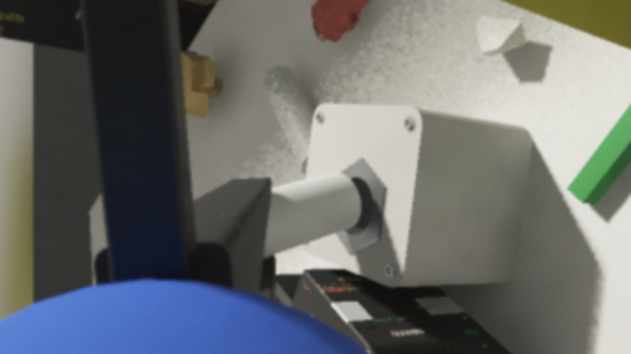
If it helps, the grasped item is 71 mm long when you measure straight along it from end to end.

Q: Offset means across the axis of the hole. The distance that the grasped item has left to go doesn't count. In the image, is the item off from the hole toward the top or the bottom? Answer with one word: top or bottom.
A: top
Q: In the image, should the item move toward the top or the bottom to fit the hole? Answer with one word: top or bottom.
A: bottom
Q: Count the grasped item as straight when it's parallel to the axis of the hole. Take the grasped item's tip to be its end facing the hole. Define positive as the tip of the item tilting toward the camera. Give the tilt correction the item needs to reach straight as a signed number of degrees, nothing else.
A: 8
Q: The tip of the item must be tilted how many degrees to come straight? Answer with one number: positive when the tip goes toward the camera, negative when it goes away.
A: +8°
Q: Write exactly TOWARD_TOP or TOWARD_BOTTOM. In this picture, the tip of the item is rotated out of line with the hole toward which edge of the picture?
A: TOWARD_TOP
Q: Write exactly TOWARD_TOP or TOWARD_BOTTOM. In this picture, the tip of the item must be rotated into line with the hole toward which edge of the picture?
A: TOWARD_BOTTOM
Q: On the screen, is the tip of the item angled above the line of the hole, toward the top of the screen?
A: Yes
